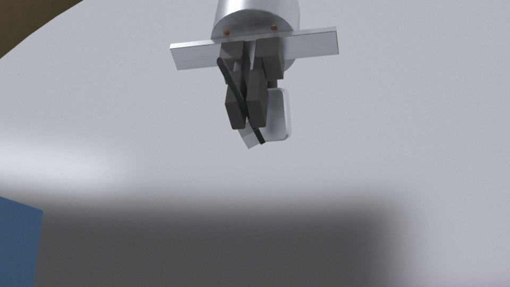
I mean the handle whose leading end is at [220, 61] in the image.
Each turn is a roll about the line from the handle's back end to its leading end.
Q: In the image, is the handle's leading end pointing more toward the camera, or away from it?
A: Toward

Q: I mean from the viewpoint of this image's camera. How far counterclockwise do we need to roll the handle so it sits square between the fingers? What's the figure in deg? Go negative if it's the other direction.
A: -25.2

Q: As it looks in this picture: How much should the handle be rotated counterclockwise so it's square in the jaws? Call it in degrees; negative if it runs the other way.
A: -25.2
